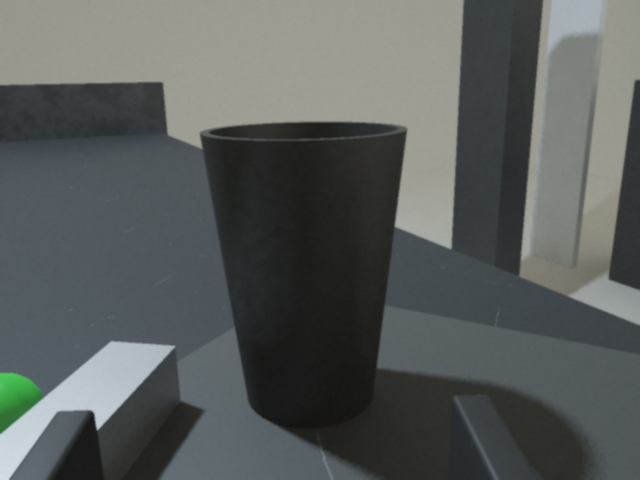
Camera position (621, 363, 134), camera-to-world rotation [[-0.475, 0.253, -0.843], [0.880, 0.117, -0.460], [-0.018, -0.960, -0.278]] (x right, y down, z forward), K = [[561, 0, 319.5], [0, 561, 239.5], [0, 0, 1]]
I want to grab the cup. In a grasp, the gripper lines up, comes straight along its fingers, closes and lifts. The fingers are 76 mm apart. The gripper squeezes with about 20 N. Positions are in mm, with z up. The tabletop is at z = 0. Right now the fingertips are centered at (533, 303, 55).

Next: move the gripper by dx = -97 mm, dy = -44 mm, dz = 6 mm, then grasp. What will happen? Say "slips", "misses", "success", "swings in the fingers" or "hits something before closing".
success

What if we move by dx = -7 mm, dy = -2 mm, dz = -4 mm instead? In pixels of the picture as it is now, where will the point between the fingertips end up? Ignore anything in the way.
(285, 443)

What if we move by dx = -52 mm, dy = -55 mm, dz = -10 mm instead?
(225, 344)

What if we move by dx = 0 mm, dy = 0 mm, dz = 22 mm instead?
(273, 359)
